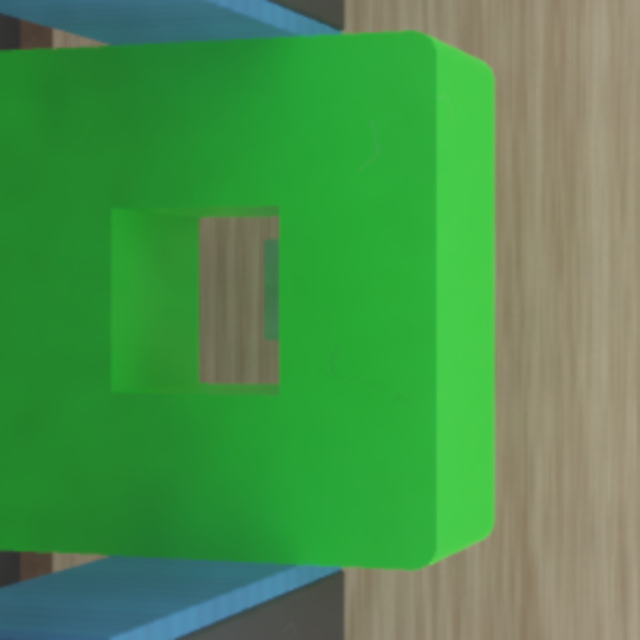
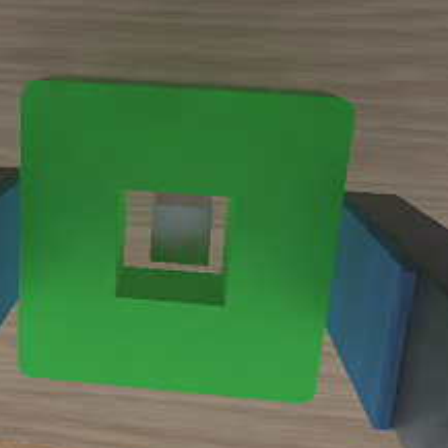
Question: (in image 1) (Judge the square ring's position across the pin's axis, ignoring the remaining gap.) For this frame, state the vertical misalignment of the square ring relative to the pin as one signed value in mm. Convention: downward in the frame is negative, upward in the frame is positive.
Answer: -1.2 mm

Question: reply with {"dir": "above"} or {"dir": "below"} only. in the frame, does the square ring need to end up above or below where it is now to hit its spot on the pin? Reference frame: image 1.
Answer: {"dir": "above"}

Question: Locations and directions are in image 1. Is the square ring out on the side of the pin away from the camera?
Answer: Yes

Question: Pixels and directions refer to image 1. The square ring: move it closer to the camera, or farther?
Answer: Closer

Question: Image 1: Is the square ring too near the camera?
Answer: No
